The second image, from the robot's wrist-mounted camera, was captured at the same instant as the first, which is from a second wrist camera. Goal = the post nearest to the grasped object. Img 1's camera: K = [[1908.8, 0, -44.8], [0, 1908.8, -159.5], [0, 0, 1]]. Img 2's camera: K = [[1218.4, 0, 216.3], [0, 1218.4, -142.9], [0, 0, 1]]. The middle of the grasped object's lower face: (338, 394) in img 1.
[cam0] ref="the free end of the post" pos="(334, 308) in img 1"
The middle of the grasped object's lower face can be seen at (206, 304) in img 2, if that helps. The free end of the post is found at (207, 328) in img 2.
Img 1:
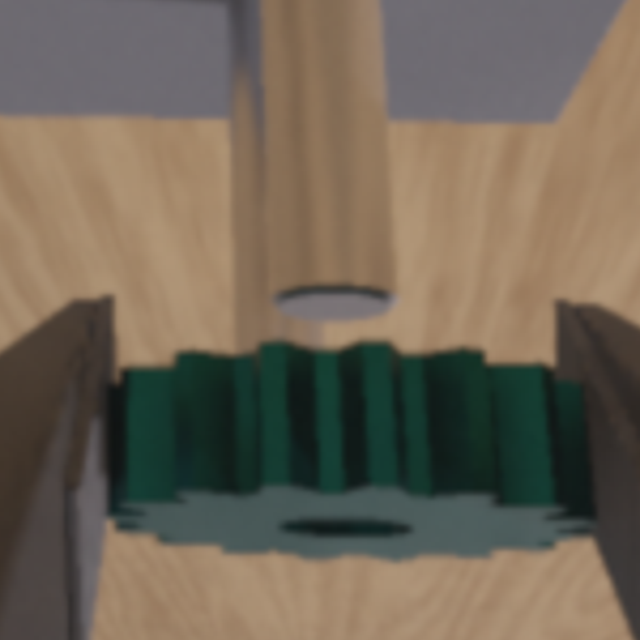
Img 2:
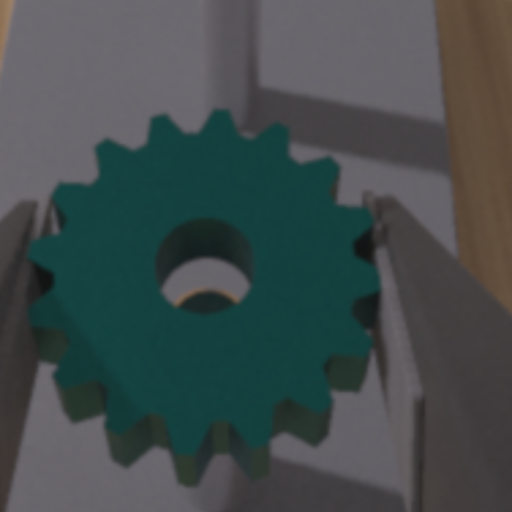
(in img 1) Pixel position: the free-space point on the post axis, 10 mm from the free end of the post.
(340, 436)
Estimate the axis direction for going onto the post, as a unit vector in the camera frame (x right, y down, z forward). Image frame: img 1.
[0.05, -0.89, 0.46]
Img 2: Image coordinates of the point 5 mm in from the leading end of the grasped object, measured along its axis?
(205, 284)
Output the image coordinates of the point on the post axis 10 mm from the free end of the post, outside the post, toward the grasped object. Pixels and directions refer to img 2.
(206, 291)
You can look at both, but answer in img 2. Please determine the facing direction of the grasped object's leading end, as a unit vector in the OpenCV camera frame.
[0.01, 0.68, 0.73]
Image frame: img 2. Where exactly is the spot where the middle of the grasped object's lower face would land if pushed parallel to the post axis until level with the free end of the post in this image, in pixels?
(207, 329)
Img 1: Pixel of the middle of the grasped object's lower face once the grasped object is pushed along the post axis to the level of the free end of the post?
(334, 308)
